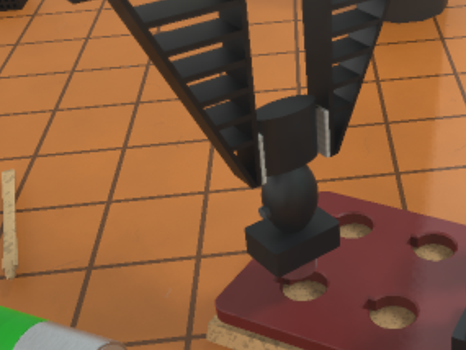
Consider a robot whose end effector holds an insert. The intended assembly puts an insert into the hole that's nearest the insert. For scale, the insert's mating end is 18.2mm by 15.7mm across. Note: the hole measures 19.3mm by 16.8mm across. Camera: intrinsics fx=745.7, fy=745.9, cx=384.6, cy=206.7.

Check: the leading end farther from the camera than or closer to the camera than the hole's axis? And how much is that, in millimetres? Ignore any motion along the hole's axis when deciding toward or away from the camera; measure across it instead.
2.6 mm closer
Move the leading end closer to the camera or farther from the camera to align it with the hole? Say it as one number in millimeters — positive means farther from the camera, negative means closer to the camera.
2.6
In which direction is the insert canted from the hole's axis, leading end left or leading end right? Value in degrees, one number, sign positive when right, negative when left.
-1.3
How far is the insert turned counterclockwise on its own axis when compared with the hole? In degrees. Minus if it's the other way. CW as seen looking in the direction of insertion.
-23.8
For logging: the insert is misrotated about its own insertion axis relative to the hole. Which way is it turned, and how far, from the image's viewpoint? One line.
clockwise 23.8 degrees
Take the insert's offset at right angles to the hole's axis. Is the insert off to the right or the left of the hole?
It's off to the left.
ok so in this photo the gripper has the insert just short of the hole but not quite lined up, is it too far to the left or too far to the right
too far to the left
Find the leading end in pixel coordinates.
[295, 265]
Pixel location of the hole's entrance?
[304, 283]
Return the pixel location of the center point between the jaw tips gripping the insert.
[287, 164]
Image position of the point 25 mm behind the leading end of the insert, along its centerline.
[290, 207]
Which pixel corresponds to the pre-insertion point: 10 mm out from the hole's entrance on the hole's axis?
[302, 262]
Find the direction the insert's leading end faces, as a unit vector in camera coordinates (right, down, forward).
[-0.01, 0.82, 0.57]
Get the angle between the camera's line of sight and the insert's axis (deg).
51.2
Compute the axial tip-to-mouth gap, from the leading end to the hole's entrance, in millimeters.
10.8
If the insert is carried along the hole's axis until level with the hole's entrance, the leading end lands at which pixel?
[297, 289]
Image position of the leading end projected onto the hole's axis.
[302, 260]
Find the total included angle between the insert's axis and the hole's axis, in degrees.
1.3
